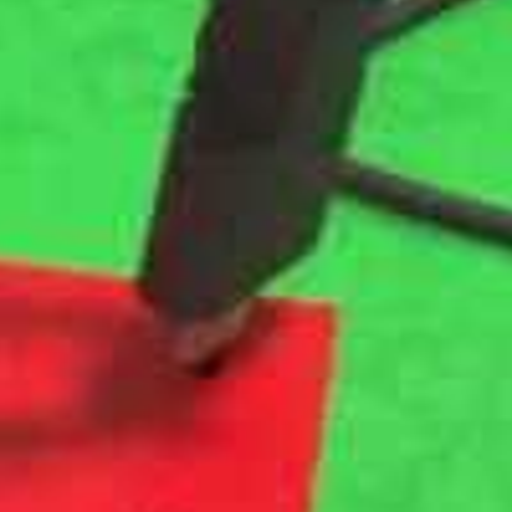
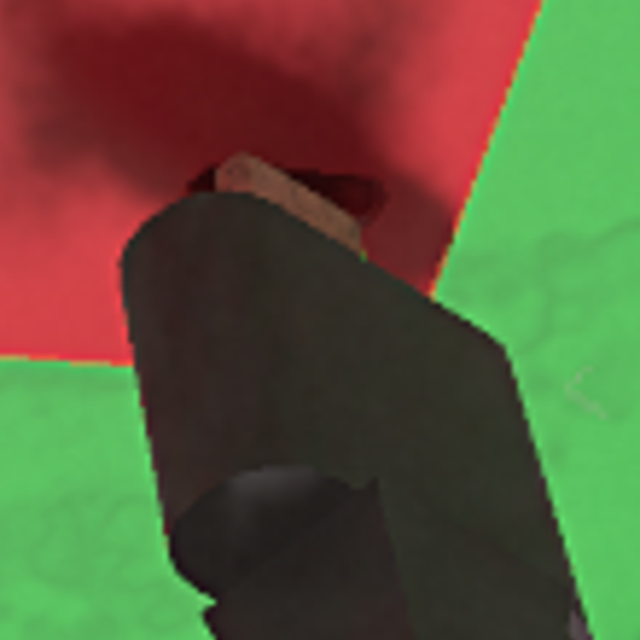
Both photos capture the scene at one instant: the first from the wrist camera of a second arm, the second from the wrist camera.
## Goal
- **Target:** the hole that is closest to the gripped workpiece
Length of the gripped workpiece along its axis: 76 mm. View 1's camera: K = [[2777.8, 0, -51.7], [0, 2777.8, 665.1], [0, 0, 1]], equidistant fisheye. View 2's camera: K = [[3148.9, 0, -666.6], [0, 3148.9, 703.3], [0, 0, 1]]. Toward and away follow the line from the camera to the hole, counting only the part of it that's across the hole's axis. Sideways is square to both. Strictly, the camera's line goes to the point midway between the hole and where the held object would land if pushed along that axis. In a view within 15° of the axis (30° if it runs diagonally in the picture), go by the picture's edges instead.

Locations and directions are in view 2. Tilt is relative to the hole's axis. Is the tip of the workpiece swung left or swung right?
It's swung right.
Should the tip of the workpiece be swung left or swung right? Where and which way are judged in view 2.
It should be swung left.
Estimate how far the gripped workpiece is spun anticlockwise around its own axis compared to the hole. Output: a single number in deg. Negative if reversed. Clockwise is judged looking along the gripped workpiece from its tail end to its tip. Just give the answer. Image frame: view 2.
-28
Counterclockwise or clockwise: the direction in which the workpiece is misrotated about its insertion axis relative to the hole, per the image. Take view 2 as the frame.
clockwise
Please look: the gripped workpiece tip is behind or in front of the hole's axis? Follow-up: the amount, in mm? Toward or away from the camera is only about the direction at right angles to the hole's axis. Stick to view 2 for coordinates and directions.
0.2 mm in front
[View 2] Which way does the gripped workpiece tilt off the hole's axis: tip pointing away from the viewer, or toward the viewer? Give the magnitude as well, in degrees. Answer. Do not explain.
6° toward
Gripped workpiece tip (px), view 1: (208, 341)
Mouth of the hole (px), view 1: (209, 345)
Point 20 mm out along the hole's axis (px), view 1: (223, 189)
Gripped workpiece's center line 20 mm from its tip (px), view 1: (247, 193)
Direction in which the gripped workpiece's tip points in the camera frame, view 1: [-0.14, 0.69, 0.71]
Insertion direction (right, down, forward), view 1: [-0.01, 0.73, 0.69]
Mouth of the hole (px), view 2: (284, 198)
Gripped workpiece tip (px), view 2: (287, 199)
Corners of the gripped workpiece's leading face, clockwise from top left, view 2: (211, 175), (241, 148), (361, 222), (331, 248)
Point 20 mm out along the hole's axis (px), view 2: (362, 394)
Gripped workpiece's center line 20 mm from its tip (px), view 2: (343, 432)
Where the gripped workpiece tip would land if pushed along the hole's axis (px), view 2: (285, 195)
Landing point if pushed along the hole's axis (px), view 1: (207, 345)
